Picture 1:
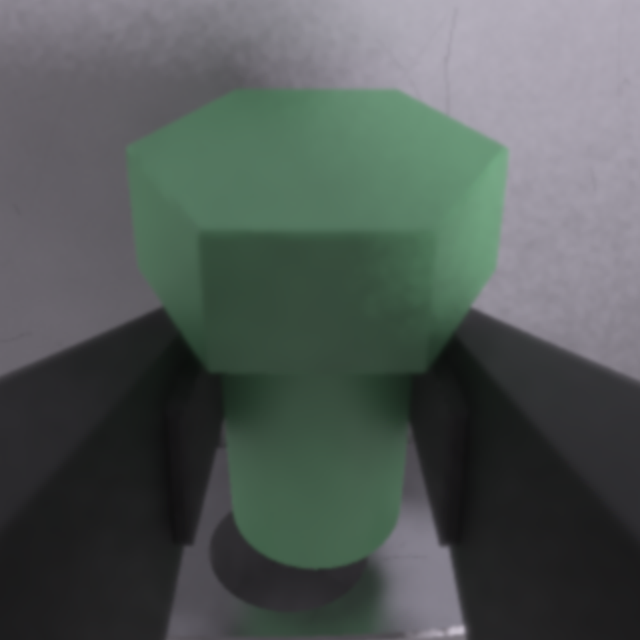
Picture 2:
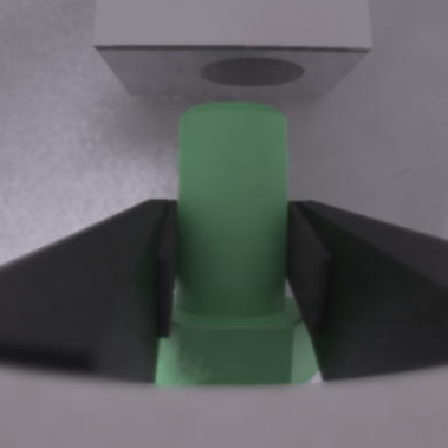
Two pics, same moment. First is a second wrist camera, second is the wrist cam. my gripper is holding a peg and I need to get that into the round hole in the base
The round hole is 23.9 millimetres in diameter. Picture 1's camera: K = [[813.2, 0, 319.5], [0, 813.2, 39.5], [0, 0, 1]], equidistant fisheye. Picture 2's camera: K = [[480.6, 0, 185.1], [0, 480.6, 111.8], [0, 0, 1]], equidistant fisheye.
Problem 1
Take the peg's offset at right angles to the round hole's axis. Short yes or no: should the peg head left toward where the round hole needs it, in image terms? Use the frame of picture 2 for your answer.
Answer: No

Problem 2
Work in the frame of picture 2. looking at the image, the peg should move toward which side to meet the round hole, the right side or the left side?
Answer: the right side
